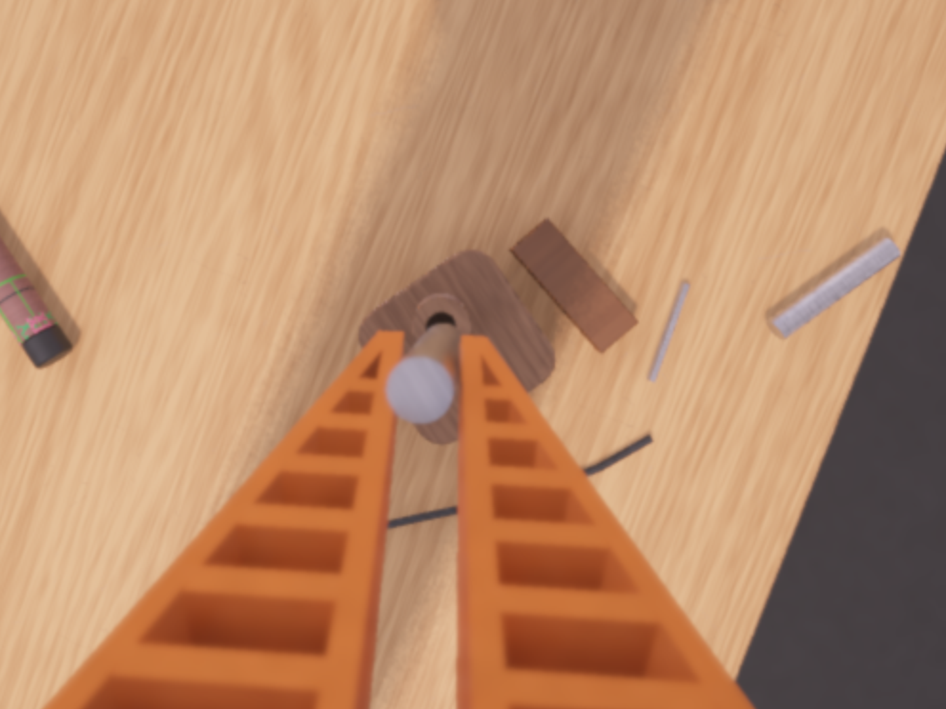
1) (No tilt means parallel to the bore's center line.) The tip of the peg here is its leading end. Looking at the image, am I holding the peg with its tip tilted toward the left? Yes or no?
No
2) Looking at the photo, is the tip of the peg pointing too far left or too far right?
It's pointing too far right.
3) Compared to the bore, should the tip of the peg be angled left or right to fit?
Left.
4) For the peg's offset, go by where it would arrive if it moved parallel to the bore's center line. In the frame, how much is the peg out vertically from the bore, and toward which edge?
4.6 mm, toward the top edge
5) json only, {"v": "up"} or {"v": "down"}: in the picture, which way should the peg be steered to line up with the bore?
{"v": "down"}
